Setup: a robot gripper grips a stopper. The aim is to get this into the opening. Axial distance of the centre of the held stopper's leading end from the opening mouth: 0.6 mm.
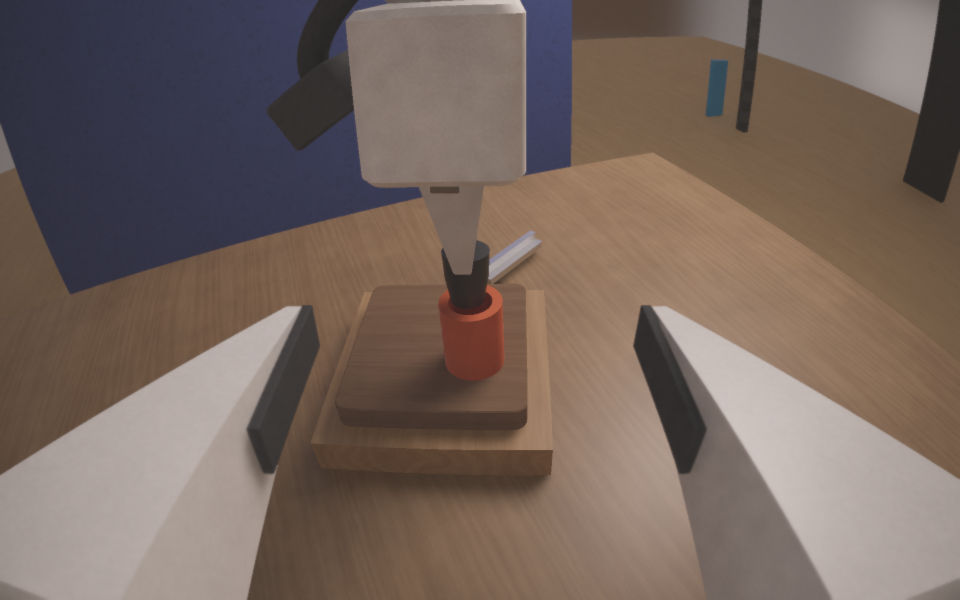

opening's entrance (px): (470, 301)
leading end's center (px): (467, 299)
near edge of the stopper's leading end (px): (468, 308)
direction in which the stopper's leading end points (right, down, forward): [0.03, 0.83, 0.55]
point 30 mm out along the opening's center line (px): (466, 250)
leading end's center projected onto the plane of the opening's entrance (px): (467, 300)
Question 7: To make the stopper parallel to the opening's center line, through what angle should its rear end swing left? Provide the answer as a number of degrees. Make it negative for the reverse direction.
+1.7
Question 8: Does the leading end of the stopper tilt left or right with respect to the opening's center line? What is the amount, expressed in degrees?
left, 1.7 degrees
